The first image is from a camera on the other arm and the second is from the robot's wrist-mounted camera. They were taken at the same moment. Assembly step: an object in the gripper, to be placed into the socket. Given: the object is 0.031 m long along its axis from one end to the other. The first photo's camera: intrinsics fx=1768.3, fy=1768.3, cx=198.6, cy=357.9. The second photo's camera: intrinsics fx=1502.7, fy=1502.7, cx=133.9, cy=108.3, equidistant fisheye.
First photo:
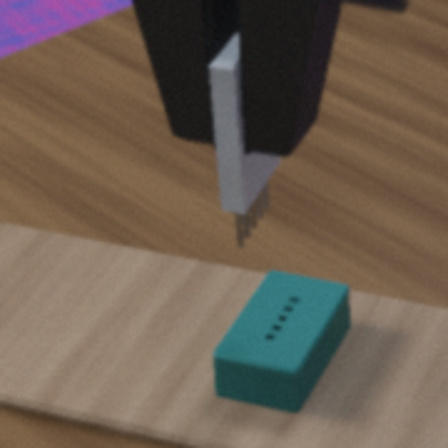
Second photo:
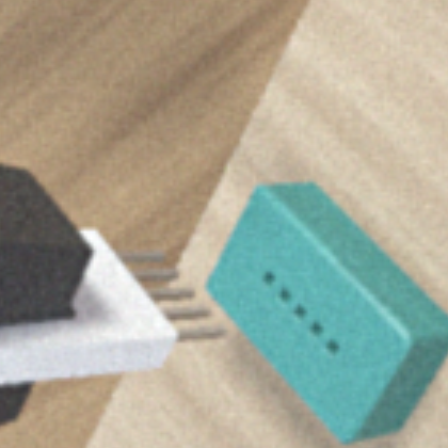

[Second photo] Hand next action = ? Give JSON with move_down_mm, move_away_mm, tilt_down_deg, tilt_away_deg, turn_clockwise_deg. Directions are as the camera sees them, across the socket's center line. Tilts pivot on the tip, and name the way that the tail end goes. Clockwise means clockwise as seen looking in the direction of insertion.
{"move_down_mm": 3.0, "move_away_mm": 2.5, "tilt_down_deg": 2, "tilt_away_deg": -2, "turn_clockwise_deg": 0}
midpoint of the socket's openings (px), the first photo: [282, 317]
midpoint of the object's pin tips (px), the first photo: [254, 227]
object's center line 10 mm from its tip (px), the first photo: [250, 169]
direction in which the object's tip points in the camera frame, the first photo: [0.08, 0.77, 0.63]
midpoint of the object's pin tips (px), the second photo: [192, 293]
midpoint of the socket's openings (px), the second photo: [298, 312]
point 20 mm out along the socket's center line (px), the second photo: [139, 334]
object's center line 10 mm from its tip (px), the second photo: [100, 298]
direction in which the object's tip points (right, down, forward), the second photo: [0.78, 0.03, 0.63]
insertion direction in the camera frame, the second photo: [0.76, 0.00, 0.65]
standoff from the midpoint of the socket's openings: 16 mm
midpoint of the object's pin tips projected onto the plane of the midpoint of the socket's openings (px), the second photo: [314, 278]
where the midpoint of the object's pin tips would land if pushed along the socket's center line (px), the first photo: [257, 314]
